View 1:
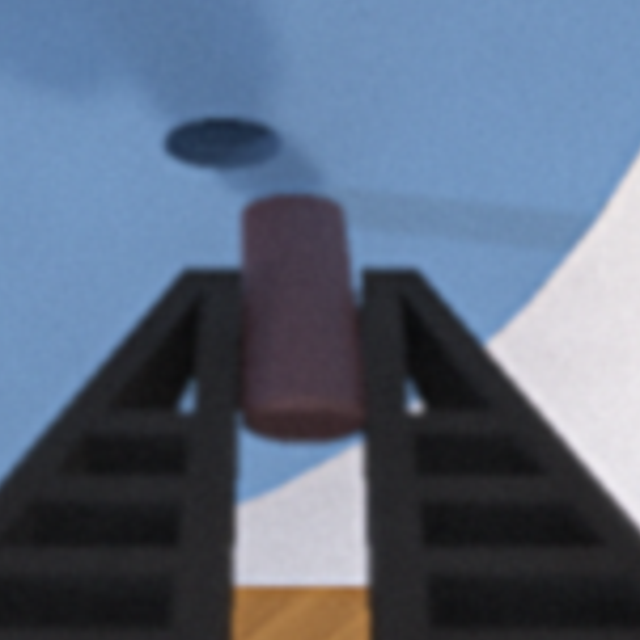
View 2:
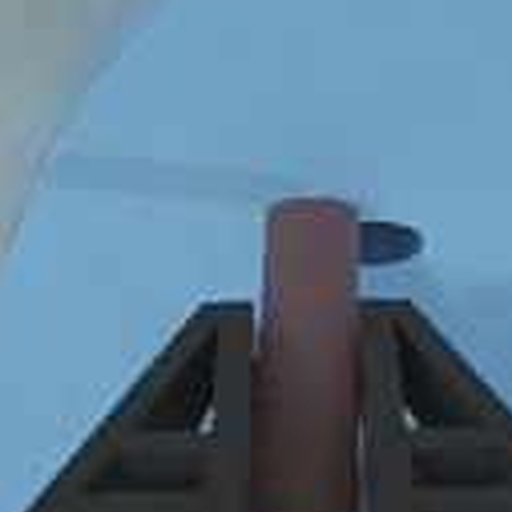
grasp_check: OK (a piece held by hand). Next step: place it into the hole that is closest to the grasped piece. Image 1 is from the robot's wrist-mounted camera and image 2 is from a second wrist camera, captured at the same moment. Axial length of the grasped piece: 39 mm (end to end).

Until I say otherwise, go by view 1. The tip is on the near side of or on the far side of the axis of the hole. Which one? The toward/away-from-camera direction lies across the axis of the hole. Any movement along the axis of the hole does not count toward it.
far side
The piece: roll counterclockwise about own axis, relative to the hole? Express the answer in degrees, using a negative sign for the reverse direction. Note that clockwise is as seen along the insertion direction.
0.0
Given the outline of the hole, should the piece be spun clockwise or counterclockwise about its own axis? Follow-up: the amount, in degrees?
0.0°
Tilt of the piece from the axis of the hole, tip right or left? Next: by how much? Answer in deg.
1.1° left
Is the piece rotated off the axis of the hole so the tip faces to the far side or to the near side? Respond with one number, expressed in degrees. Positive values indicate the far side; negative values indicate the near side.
8.0
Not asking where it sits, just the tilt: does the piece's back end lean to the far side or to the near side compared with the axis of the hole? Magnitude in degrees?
8.0° to the near side
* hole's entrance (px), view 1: [222, 143]
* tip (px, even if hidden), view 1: [292, 211]
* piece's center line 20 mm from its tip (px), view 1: [299, 308]
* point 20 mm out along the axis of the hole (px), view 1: [214, 270]
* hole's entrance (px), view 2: [372, 243]
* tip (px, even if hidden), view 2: [312, 209]
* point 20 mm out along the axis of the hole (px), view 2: [382, 358]
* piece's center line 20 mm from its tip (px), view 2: [308, 353]
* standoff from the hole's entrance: 2.3 mm
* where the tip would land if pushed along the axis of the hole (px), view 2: [311, 197]
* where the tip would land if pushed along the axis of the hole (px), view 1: [292, 197]
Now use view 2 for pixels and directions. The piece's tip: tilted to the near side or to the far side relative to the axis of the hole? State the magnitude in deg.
7.9° to the near side
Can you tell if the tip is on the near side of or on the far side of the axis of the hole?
near side
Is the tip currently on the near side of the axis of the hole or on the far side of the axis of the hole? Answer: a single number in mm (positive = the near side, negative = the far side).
4.8
